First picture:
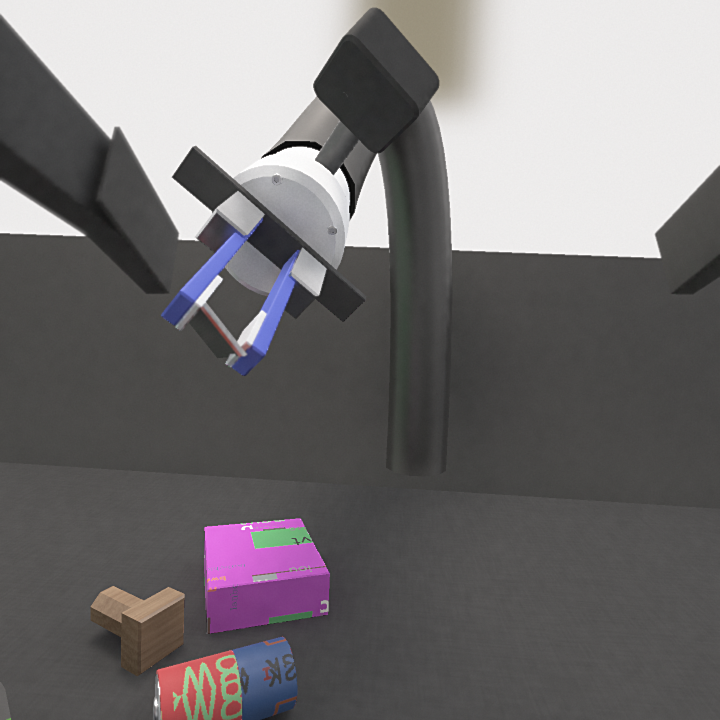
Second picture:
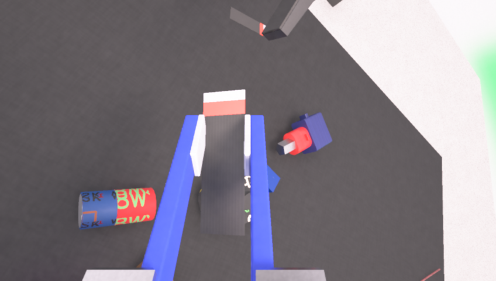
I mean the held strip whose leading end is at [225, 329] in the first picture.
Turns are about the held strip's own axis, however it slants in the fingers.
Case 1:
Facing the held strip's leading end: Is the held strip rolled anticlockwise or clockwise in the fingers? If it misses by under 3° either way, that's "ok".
clockwise
